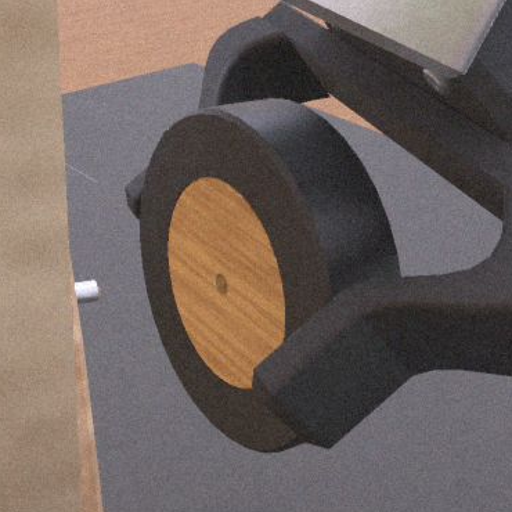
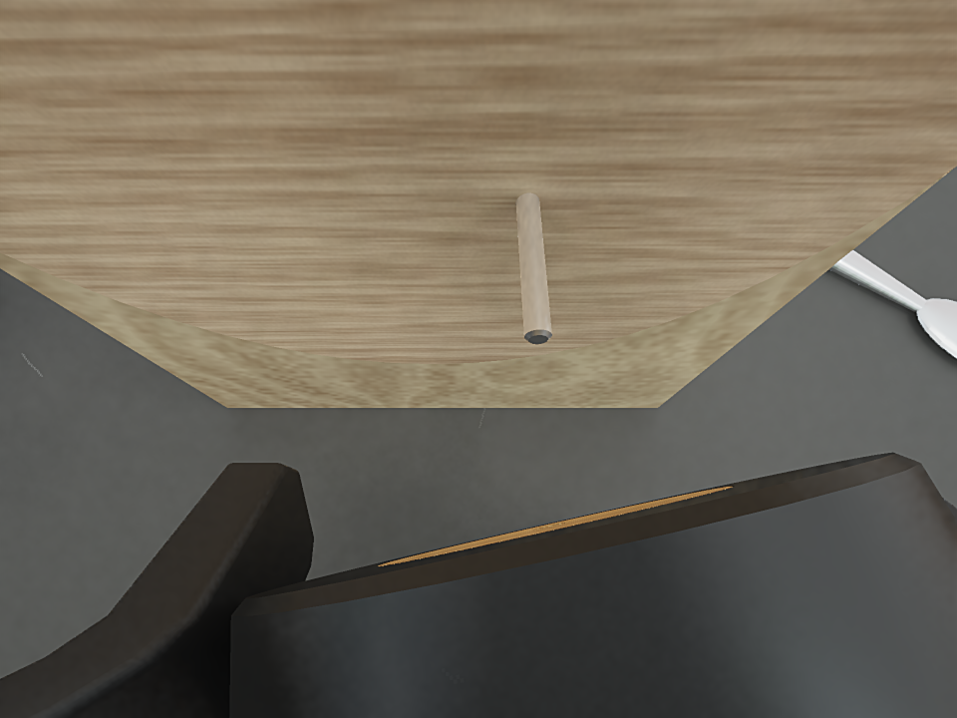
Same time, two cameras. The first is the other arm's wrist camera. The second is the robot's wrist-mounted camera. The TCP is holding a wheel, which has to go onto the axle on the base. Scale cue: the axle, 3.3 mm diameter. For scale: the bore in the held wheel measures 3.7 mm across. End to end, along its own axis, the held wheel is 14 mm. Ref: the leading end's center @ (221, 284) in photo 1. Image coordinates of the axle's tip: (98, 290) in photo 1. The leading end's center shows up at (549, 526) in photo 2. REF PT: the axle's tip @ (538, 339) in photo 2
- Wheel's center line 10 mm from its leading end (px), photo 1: (271, 272)
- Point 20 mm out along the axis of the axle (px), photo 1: (218, 271)
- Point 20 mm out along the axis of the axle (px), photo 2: (552, 517)
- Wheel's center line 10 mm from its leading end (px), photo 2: (577, 637)
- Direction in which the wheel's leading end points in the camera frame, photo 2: [-0.20, -0.90, 0.38]
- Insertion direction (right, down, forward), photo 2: [0.00, -0.90, 0.43]
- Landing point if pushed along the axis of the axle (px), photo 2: (535, 349)
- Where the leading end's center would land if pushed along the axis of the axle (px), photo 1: (99, 304)

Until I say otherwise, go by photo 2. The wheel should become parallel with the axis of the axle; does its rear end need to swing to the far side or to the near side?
Near side

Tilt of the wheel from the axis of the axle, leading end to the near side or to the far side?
Near side

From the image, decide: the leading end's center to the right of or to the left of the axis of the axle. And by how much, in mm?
Left, 0.4 mm

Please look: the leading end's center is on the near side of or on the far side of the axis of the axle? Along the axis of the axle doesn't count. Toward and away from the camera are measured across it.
Far side

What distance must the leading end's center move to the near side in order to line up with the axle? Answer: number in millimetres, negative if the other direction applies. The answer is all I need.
2.6

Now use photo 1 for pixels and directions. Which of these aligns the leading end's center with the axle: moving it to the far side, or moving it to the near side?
Near side

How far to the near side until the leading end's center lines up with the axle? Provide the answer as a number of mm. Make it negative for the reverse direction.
1.4

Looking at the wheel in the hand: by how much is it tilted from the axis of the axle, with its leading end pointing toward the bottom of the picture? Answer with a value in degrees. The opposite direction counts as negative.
4
